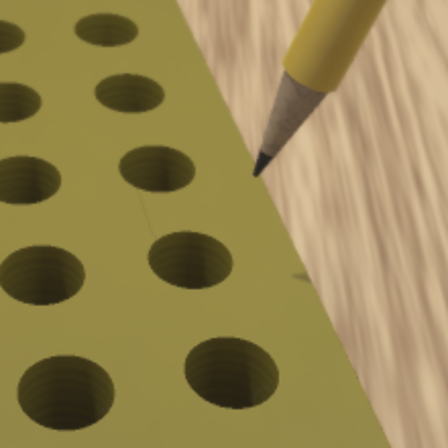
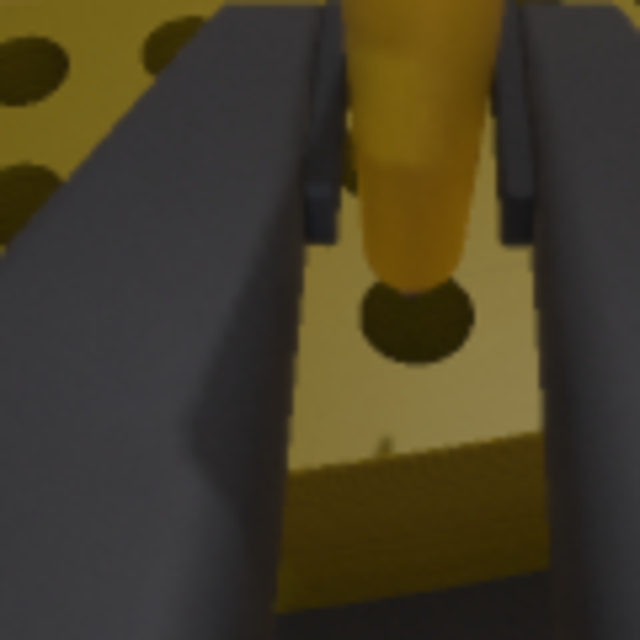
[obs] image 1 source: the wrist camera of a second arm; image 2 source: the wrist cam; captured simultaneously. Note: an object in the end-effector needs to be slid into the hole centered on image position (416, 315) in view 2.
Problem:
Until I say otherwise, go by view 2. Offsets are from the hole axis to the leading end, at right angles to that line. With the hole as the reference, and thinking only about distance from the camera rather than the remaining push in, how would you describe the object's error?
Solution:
Closer to the camera than the target
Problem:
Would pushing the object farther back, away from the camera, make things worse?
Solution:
No
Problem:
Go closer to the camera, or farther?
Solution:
Farther.
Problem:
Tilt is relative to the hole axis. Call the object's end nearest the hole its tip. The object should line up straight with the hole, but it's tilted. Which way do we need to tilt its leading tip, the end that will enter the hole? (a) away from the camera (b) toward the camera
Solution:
b
